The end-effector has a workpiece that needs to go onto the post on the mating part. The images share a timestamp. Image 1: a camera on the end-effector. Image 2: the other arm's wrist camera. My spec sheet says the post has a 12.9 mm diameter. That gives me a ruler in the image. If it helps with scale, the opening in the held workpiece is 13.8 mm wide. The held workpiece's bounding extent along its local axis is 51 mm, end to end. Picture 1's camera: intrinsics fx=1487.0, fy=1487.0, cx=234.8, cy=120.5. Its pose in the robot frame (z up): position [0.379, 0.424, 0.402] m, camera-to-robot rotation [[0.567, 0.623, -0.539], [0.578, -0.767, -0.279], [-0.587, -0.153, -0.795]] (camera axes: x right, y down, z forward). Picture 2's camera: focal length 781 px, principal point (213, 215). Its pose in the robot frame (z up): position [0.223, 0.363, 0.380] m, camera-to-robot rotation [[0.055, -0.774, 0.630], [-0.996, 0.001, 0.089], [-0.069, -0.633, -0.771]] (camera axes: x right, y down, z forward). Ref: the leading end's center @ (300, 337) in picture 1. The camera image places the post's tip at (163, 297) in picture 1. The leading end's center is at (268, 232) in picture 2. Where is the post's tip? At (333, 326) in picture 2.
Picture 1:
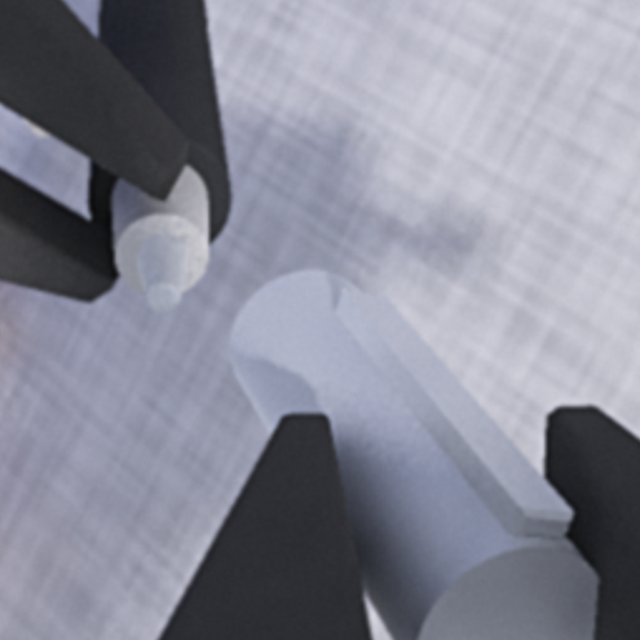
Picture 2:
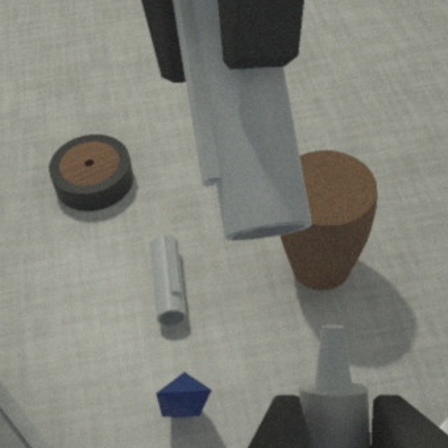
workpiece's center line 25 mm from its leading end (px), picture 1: (386, 459)
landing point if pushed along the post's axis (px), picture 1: (286, 268)
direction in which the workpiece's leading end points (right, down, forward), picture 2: [0.16, 0.98, -0.16]
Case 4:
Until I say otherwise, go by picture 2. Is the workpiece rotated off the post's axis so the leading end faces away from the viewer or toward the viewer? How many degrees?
8.5° toward
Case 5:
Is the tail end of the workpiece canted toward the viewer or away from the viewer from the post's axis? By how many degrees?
8.5° away
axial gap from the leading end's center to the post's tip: 15.7 mm
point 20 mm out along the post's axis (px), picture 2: (333, 208)
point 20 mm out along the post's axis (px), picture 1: (167, 390)
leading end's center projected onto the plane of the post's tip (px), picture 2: (268, 317)
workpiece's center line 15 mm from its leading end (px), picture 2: (254, 153)
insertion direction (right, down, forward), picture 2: [0.00, 1.00, 0.01]
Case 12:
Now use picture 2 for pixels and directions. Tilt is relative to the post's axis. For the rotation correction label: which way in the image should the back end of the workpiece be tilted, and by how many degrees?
Right, 9.9°
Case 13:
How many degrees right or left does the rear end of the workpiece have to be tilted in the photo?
9.9° right.
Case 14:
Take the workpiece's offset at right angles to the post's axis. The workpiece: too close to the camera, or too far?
Too far
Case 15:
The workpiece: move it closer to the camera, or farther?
Closer
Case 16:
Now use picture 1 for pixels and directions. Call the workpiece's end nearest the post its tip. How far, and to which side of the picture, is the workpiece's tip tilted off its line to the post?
12.9° to the left
